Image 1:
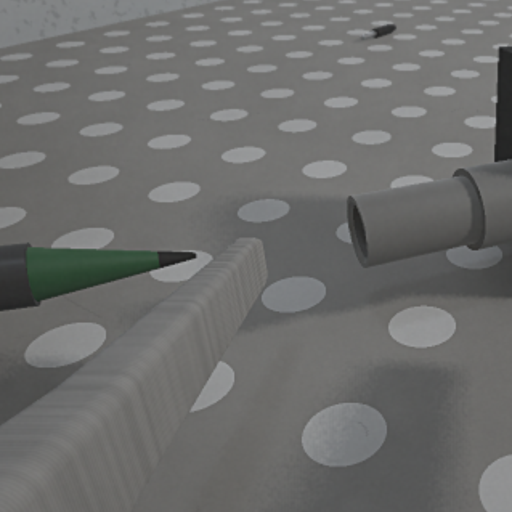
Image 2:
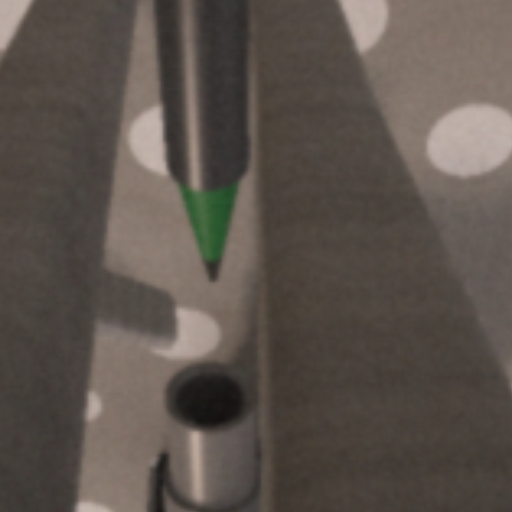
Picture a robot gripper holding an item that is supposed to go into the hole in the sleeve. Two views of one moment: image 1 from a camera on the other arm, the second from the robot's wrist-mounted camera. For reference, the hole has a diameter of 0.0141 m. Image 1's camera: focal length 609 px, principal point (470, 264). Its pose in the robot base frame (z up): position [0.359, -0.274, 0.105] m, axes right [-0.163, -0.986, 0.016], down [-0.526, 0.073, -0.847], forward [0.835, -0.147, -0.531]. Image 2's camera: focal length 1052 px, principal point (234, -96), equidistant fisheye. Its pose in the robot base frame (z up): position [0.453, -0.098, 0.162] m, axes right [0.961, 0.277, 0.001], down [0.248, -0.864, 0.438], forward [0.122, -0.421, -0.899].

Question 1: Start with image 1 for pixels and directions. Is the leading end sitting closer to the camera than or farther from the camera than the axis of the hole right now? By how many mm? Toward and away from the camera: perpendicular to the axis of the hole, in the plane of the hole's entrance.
0 mm
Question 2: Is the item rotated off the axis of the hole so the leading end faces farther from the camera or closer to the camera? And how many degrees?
farther, 3.3°
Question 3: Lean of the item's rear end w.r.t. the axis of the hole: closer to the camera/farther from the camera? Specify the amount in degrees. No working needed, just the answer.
closer, 3.3°
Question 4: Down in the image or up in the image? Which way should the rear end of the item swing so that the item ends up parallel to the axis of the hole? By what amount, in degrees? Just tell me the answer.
down, 4.9°
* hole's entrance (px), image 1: (357, 232)
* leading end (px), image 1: (196, 255)
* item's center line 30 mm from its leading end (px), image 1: (41, 273)
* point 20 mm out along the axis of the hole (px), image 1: (277, 248)
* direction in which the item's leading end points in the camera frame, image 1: [0.89, -0.13, 0.44]
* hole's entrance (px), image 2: (210, 396)
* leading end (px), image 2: (213, 279)
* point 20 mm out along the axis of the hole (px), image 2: (208, 334)
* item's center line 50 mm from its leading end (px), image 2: (204, 72)
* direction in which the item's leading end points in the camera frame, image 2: [0.01, 0.85, 0.53]
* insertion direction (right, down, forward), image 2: [0.00, 0.90, 0.44]
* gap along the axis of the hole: 38 mm
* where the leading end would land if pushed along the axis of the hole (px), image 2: (216, 403)
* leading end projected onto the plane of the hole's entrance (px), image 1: (355, 223)
